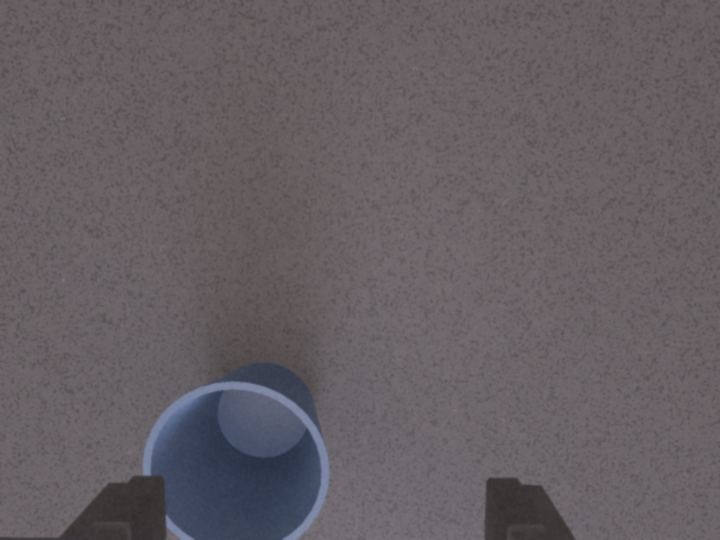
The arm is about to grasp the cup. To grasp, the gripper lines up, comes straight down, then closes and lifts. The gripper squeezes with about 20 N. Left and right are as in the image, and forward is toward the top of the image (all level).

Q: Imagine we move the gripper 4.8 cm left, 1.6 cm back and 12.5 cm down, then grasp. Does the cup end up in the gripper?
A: Yes.

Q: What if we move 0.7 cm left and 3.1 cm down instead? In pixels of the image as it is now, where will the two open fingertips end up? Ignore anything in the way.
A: [181, 453] and [443, 454]
